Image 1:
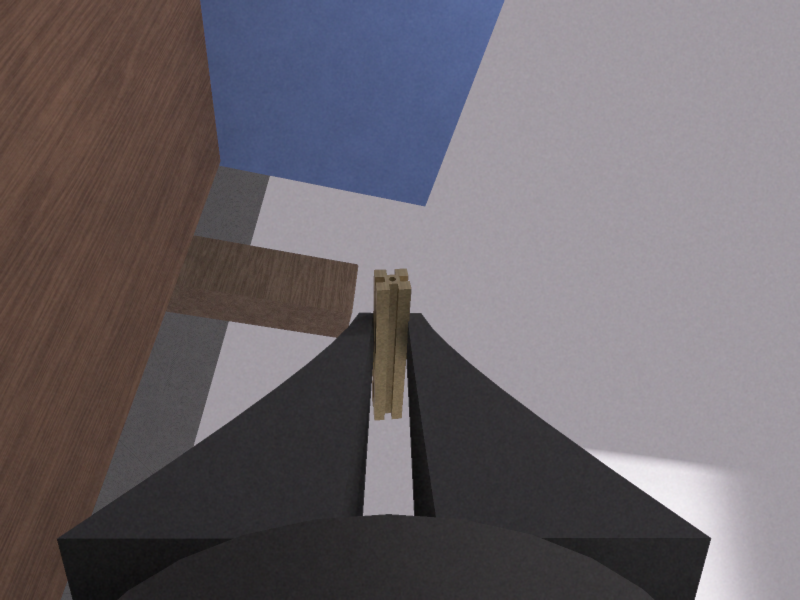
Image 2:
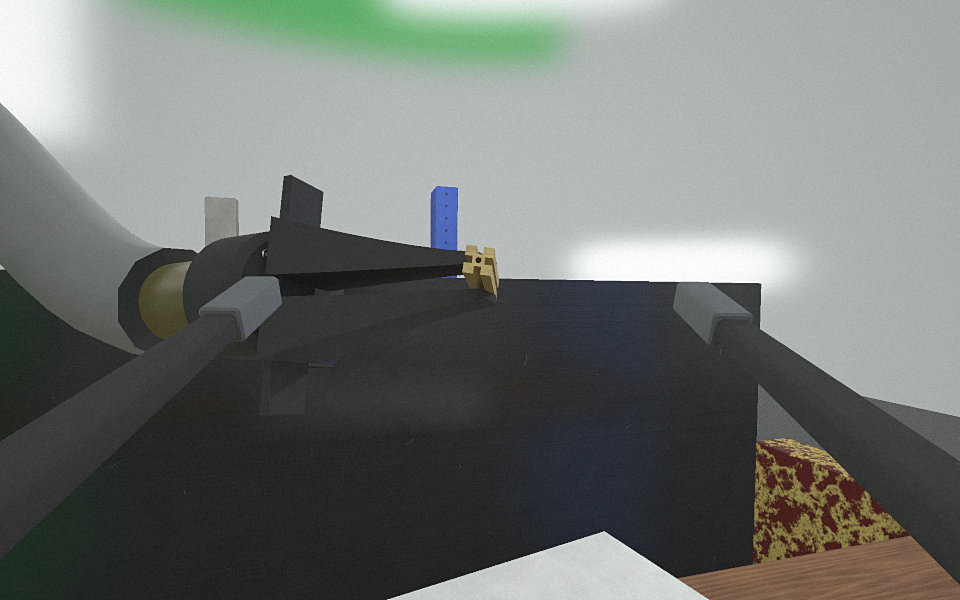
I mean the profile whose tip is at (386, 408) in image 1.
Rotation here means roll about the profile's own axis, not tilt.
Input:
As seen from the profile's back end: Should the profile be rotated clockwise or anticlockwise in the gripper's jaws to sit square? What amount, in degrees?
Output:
clockwise, 7°

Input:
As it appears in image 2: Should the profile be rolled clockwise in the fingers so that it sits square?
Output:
no
